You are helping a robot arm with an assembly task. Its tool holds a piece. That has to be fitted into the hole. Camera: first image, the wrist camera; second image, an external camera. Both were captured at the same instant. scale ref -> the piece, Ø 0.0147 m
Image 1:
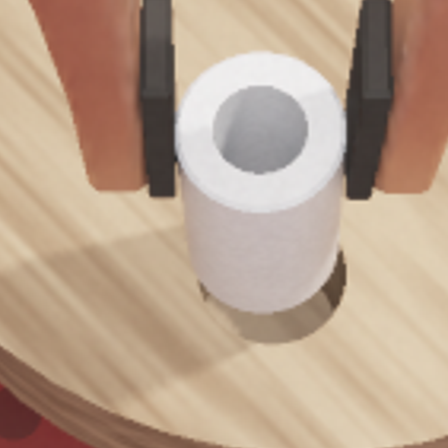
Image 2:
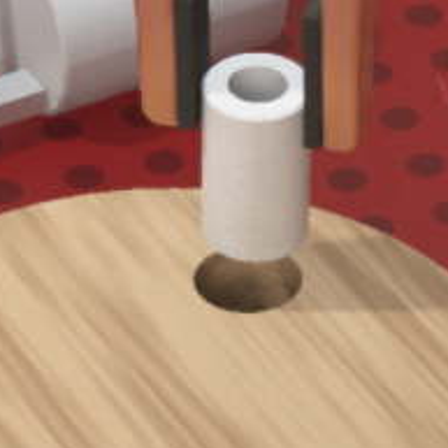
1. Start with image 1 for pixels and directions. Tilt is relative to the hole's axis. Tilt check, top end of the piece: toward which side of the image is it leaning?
Left
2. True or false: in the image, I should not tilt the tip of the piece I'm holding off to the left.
False
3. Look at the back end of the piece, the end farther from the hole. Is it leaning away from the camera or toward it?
Away
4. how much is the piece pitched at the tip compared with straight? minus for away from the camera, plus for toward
+2°
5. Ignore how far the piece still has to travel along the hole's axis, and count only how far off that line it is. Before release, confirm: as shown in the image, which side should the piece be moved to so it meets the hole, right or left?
Right
